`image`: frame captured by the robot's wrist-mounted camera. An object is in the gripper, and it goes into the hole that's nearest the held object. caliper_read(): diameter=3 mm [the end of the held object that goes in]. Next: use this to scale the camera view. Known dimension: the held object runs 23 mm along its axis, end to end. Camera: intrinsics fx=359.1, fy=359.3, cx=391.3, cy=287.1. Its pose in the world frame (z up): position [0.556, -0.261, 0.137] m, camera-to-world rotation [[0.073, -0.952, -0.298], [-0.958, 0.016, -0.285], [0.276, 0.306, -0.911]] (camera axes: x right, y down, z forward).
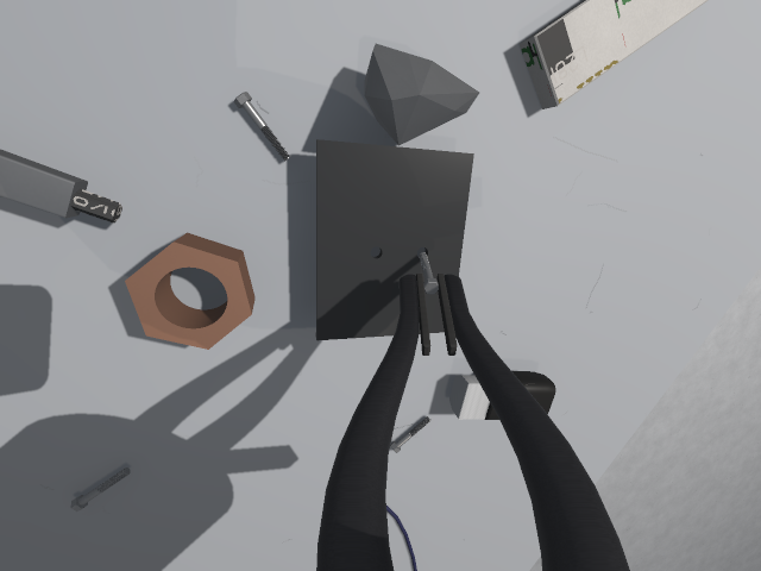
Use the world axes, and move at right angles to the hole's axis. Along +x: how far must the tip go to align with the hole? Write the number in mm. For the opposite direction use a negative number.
1.0
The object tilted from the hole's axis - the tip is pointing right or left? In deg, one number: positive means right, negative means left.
13
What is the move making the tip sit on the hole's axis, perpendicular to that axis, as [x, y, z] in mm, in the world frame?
[1.0, 0.0, 0.0]
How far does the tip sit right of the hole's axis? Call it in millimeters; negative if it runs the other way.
-0.1
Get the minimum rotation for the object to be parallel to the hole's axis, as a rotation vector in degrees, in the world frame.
[12, 15, 0]
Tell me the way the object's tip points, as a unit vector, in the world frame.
[0.25, -0.20, -0.95]
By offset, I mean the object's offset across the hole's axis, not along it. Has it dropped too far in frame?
Yes
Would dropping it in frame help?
No
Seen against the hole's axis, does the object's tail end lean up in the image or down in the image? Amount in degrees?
down, 14 deg
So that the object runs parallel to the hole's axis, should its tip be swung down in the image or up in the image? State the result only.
down
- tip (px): (423, 256)
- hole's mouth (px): (422, 252)
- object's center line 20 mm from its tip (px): (430, 284)
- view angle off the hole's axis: 25 deg
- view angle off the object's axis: 28 deg
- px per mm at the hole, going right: 2.5
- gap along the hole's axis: 0.7 mm
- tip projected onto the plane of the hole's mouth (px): (422, 255)
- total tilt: 19 deg
